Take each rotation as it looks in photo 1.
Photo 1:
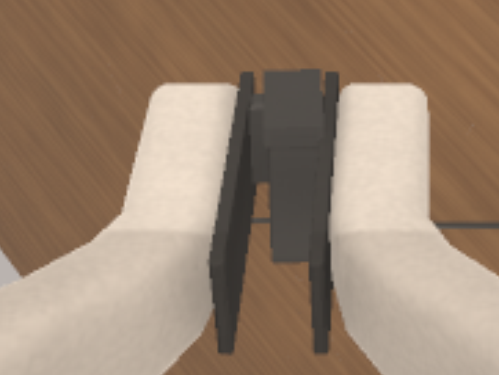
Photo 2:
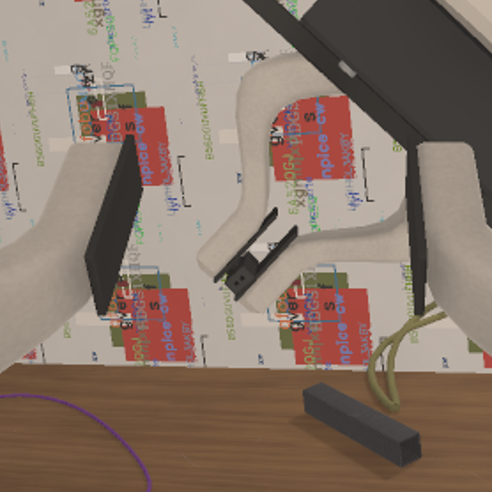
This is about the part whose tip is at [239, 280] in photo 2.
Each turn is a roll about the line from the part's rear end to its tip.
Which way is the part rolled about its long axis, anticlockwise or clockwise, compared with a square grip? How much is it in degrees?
5 degrees anticlockwise
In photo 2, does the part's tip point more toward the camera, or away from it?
toward
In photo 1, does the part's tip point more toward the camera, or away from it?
away
